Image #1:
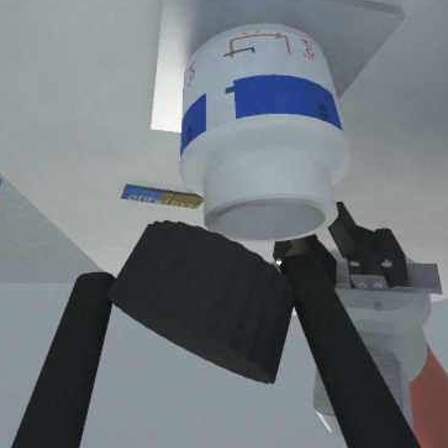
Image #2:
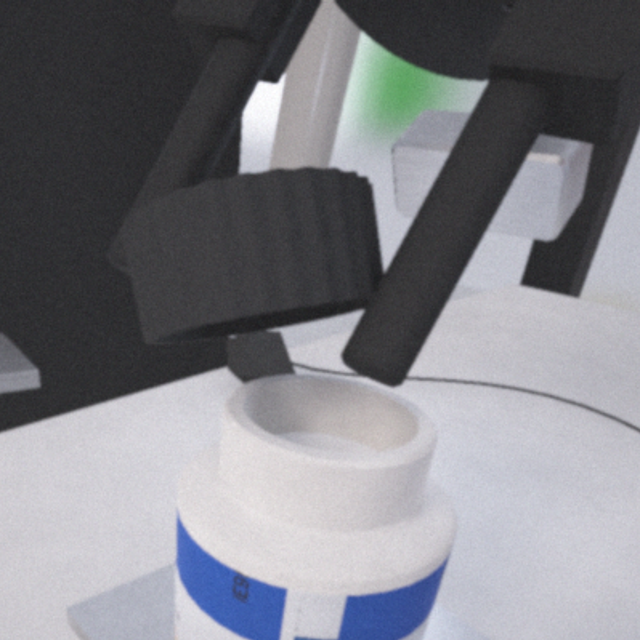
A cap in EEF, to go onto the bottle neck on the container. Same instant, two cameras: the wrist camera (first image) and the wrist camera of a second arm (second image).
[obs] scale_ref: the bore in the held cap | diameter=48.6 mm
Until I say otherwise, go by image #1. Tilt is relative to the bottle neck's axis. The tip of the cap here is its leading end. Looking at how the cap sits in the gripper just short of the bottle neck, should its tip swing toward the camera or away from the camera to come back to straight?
Its tip should swing 9° toward the camera.

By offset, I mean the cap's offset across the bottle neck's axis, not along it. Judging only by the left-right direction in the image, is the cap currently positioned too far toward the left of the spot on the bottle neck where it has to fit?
Yes

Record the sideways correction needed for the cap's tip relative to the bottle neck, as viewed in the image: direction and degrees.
Left, 23°

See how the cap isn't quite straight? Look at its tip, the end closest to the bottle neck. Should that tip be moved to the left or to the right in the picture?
Left
